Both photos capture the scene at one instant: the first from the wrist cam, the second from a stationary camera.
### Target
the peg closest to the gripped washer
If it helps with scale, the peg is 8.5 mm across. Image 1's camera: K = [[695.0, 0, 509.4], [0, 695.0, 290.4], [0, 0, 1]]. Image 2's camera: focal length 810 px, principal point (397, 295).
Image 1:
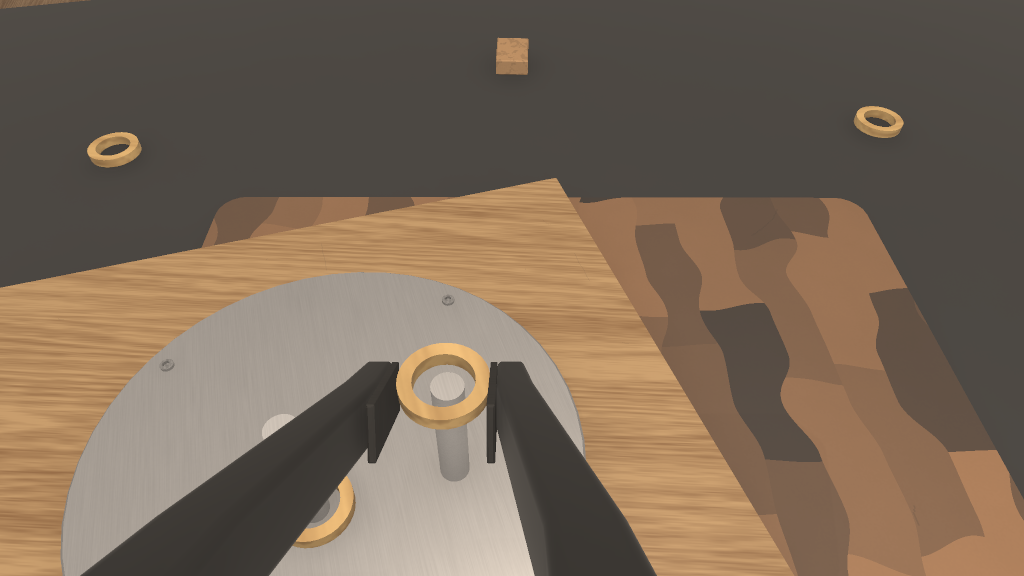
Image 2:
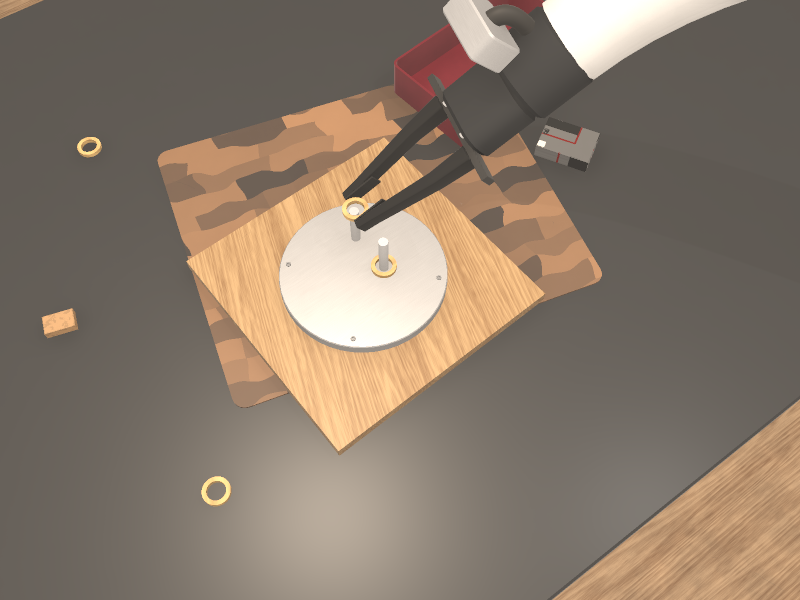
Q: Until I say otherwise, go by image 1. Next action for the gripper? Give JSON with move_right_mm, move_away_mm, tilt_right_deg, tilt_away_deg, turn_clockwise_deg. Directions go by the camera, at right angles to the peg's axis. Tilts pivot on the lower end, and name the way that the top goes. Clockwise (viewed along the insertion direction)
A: {"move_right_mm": 0.8, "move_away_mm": 1.2, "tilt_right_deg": 0, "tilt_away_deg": 0, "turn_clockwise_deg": 0}
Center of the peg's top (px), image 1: (447, 386)
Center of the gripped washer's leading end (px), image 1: (444, 390)
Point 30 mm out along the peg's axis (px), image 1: (439, 305)
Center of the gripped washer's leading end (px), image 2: (355, 211)
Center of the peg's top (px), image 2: (353, 211)
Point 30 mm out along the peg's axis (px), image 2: (352, 190)
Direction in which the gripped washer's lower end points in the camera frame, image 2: [0.00, 0.49, 0.87]
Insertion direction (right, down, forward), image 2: [0.00, 0.49, 0.87]
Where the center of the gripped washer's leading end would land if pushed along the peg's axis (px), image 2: (355, 211)
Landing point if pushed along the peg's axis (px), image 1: (444, 390)
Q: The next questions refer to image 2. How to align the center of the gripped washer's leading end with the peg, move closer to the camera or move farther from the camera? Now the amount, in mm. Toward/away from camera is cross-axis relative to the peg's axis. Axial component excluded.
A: 0 mm
